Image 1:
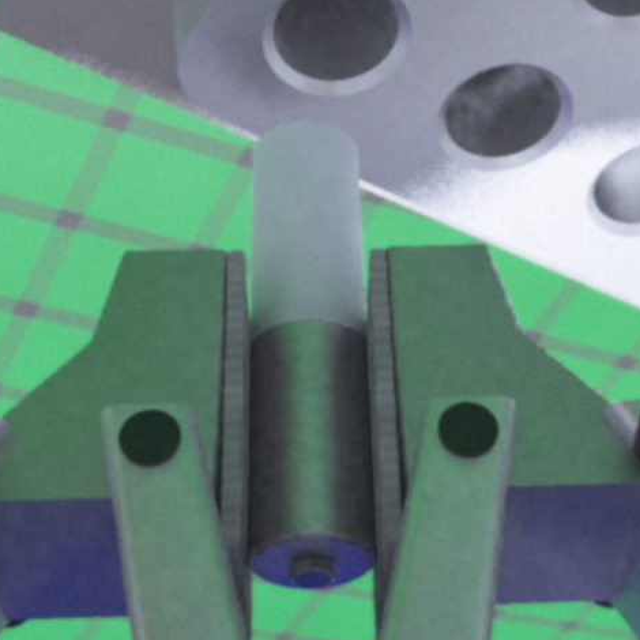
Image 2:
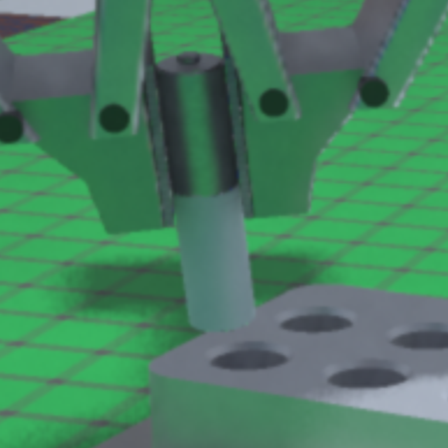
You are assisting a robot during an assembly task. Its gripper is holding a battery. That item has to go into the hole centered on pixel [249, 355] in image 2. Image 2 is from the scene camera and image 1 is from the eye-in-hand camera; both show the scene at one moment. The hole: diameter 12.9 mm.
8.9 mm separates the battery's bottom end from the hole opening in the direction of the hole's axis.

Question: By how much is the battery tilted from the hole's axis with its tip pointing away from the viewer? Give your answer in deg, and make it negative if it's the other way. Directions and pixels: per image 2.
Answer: 7.4
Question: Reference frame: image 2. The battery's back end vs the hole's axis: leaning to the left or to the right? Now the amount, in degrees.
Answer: left, 4.5 degrees
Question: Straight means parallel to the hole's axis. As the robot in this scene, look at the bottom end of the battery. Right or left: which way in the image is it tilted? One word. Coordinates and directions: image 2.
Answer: right
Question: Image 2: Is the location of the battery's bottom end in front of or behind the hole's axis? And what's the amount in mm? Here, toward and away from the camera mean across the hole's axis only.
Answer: in front, 7.6 mm
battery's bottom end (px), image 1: (305, 153)
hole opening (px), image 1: (337, 37)
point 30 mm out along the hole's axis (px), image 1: (376, 245)
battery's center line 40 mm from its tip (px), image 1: (311, 519)
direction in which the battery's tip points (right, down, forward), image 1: [-0.05, -0.79, 0.62]
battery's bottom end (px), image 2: (222, 319)
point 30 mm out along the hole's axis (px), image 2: (243, 181)
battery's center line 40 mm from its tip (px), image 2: (192, 86)
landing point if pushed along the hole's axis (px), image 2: (224, 371)
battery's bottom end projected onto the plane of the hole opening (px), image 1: (297, 97)
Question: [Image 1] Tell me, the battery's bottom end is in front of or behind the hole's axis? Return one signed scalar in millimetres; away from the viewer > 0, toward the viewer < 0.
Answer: 6.9
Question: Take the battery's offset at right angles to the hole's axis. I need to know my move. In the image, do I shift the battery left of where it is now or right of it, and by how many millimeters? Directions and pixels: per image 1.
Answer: Right of it, 5.1 mm
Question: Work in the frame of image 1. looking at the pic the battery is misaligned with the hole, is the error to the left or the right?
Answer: to the left
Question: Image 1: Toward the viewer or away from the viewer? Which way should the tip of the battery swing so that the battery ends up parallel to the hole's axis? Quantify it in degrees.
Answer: away, 6.7 degrees
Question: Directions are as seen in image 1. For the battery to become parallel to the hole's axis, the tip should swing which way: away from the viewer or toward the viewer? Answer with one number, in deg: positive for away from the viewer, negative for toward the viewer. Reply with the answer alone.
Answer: 6.7
